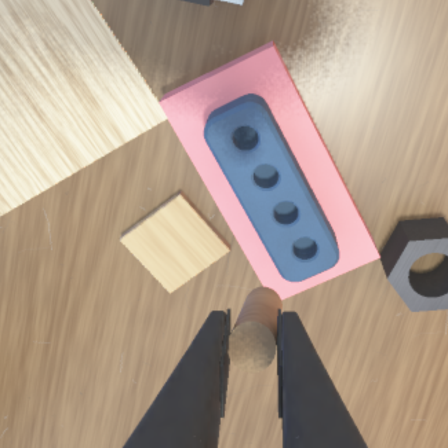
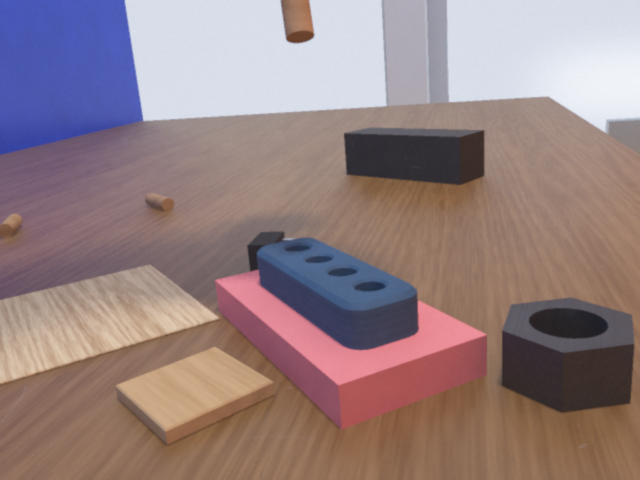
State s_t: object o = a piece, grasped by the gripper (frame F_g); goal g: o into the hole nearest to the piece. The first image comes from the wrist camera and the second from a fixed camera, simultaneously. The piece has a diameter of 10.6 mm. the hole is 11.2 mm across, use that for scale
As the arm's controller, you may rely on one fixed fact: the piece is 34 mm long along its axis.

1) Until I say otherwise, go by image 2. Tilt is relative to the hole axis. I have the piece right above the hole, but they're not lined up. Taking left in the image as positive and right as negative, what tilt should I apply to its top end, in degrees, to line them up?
-3.4°
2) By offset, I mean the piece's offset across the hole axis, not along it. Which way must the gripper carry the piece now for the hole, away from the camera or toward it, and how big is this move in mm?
Away from the camera, 1 mm.
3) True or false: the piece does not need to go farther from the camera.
False
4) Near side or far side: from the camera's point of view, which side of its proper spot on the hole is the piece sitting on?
Near side
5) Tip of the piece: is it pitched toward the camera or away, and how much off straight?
Toward, 22.3°
